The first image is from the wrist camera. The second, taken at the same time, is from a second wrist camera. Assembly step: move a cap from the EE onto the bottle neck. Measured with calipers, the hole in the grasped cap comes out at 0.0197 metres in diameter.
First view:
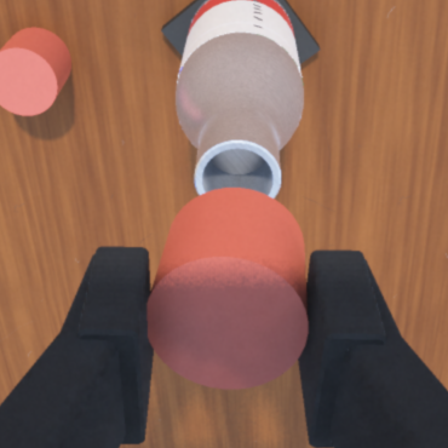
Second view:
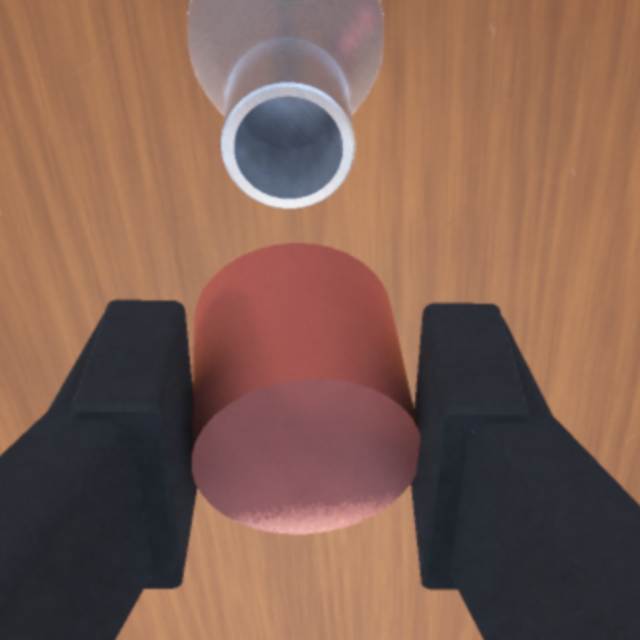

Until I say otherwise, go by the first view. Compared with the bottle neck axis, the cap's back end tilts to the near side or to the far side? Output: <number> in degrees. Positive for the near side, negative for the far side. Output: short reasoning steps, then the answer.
Leading end at [235, 248]
20 mm back along its center line: [226, 317]
If it were straight, that would be at [233, 325]
The difference has a component of 7.8 px to the near side
At about 5.14 px/mm, that's 7.8 / 5.14 = 1.5 mm
Its back end leans asin(1.5 / 20) = 4° that way, so its leading end points to the far side
Answer: +4
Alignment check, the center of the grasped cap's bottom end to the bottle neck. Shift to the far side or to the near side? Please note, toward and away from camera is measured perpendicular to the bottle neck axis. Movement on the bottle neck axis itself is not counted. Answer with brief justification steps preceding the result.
The first view: leading end at [235, 248], bottle neck at [237, 180]
The second view: leading end at [293, 324], bottle neck at [288, 149]
Let g be the gap along the axis, d the offset away from the first view's camera, and s the offset to the right in the first view
s ≈ -0.1 mm
In the first view it looks 11.8 mm out along the axis: 0.49 g + 0.87 d = 11.8
In the second view it looks 20.0 mm out along the axis: 0.43 g - 0.91 d + 0.01 s = 20.0
Solving: g = 34.3 mm, d = -5.8 mm
Answer: Far side
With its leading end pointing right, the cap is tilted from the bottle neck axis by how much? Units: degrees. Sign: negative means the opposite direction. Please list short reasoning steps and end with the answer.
Leading end at [235, 248]
20 mm back along its center line: [226, 317]
If it were straight, that would be at [233, 325]
The difference has a component of 7.0 px left
At about 6.75 px/mm, that's 7.0 / 6.75 = 1.0 mm
Its back end leans asin(1.0 / 20) = 3° that way, so its leading end points right
Answer: +3
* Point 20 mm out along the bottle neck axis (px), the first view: [236, 230]
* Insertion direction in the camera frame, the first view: [0.06, -0.54, 0.84]
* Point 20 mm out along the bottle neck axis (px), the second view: [290, 219]
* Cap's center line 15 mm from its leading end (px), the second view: [302, 412]
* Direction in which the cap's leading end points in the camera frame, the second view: [-0.10, -0.71, 0.70]
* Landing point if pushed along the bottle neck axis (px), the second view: [290, 187]
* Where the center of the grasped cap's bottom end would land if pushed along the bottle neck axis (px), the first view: [237, 156]
